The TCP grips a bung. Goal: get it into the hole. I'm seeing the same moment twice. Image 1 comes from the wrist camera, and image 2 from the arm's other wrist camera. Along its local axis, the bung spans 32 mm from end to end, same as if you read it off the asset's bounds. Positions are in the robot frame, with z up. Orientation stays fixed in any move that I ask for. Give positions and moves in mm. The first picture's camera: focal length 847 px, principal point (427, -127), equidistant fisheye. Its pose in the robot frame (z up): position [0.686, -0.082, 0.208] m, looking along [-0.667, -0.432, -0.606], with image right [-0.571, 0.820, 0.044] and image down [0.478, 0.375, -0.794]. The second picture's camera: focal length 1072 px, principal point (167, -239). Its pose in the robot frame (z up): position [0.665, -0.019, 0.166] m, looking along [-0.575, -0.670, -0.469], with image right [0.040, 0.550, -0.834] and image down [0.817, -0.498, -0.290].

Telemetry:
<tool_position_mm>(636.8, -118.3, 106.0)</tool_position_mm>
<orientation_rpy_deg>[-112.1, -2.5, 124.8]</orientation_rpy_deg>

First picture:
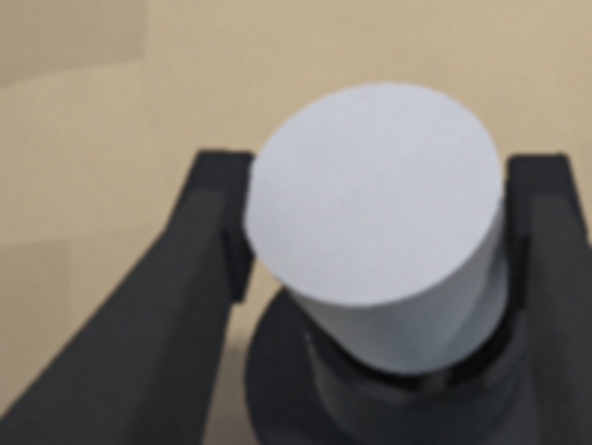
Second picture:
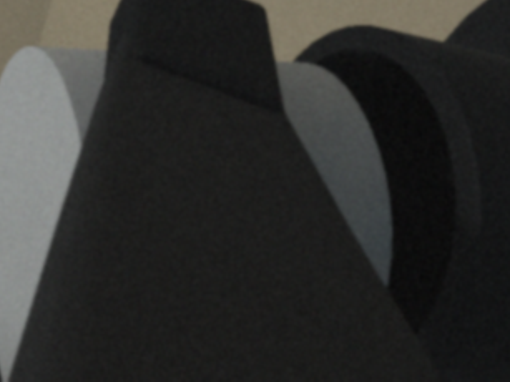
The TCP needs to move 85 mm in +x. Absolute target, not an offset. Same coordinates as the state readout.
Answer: (721.8, -118.3, 106.0)
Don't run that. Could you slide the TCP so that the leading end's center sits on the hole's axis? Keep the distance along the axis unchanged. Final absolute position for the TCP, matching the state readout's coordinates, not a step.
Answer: (636.3, -117.4, 106.0)
